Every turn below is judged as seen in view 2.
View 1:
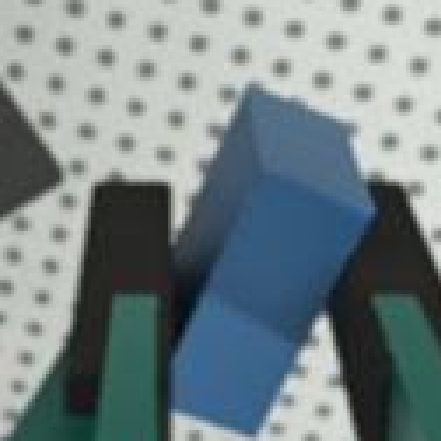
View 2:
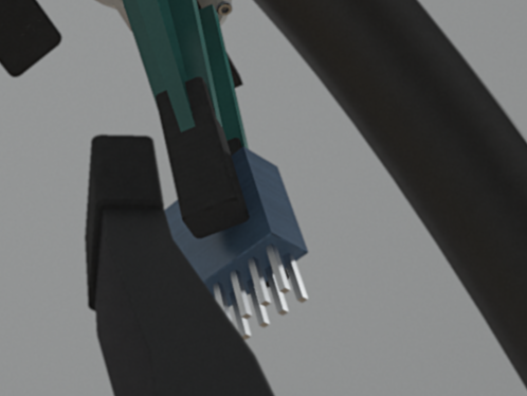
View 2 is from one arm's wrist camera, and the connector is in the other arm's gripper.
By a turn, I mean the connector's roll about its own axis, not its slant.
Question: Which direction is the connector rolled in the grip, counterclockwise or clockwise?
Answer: counterclockwise
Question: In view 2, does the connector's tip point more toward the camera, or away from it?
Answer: toward
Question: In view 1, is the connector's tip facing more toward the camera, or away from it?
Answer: away
